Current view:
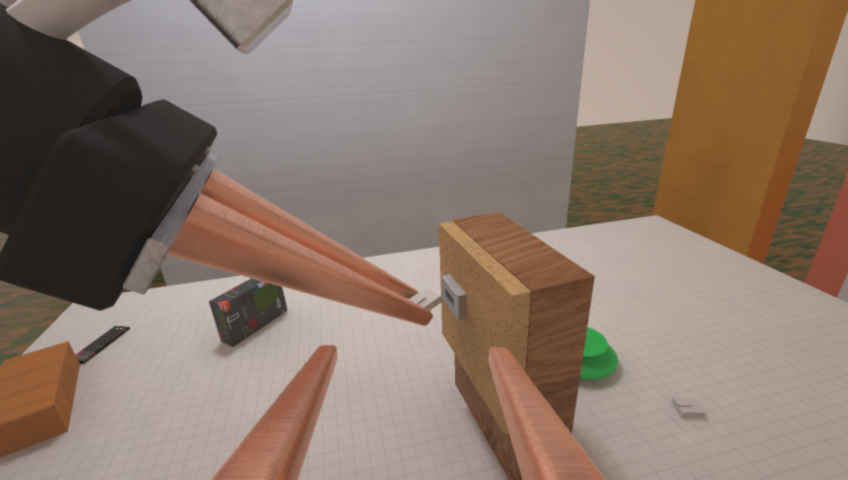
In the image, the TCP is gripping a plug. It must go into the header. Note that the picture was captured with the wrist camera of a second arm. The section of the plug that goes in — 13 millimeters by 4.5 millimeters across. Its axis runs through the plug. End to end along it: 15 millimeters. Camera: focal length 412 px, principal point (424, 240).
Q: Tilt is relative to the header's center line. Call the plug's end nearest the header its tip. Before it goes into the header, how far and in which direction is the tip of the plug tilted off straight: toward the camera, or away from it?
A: 10° away from the camera
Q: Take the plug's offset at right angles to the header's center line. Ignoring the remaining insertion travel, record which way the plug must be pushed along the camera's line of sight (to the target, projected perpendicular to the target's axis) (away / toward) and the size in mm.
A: Away, 8.0 mm
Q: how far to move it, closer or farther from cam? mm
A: farther, 8.0 mm
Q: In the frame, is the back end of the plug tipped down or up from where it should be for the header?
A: down
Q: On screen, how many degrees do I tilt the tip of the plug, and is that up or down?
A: 20°, down
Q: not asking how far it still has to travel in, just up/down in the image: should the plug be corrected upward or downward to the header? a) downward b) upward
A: a
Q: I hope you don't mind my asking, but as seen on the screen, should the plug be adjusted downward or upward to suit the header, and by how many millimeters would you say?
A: Downward, 3.6 mm
